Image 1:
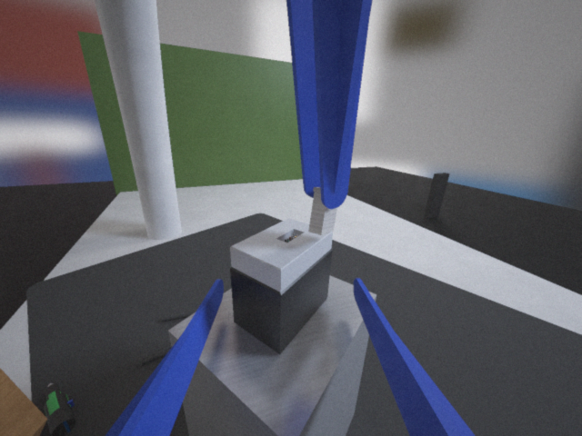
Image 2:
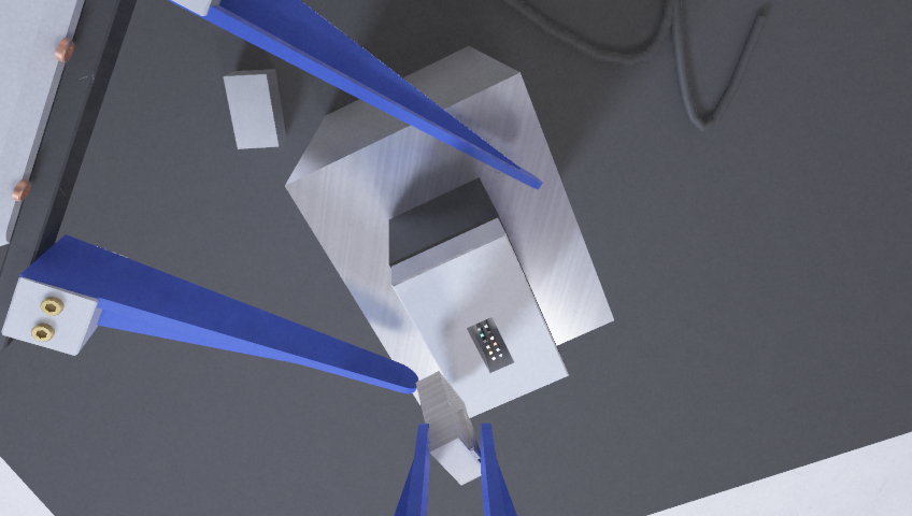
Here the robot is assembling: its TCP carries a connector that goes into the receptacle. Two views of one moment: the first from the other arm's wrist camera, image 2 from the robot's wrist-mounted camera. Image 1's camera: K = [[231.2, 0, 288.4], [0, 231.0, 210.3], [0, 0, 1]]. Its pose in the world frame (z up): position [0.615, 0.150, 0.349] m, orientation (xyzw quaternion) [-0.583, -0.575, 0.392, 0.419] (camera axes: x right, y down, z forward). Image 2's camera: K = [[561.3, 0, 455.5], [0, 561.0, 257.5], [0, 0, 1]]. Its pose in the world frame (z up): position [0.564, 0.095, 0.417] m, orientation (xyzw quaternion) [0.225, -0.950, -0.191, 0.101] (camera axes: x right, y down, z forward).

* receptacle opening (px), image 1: (290, 235)
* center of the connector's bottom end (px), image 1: (321, 231)
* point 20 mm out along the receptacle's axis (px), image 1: (291, 198)
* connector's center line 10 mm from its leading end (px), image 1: (324, 211)
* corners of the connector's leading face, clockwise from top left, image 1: (308, 232), (321, 228), (333, 231), (321, 235)
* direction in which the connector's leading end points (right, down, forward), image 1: [-0.13, 0.98, 0.14]
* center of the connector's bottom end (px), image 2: (440, 392)
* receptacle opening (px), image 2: (490, 345)
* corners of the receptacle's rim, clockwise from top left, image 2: (466, 328), (491, 316), (514, 362), (490, 373)
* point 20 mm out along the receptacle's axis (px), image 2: (505, 394)
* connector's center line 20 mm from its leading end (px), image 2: (459, 459)
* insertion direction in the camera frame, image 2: [-0.11, -0.41, 0.91]
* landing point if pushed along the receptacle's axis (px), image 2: (438, 377)
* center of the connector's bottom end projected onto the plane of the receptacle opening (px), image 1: (320, 242)

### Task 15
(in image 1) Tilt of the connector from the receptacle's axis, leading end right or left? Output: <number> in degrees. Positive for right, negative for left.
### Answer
-5

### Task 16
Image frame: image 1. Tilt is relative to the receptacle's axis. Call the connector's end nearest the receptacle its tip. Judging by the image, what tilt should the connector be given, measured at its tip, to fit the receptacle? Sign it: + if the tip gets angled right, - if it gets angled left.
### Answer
5°

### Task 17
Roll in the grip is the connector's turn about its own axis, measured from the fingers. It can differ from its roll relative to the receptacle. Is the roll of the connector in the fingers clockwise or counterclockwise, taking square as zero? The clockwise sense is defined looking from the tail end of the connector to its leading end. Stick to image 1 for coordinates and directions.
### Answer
counterclockwise

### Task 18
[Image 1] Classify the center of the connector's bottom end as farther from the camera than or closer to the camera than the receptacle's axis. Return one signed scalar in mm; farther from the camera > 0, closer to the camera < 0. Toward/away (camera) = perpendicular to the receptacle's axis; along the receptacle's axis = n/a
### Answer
-6.0

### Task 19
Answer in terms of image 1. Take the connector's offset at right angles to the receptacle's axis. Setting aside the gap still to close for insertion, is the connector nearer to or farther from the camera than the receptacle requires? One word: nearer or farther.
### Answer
nearer

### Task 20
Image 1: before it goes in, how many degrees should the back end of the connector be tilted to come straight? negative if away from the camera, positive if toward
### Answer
+13°

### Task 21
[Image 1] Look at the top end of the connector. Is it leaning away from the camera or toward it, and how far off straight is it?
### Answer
Away from the camera, 13 degrees

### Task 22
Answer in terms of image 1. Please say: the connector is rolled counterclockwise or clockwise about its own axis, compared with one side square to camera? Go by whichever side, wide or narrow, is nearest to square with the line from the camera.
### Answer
clockwise

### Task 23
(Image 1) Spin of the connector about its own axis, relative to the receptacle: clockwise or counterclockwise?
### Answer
counterclockwise

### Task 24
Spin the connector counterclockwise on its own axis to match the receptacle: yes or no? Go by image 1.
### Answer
no
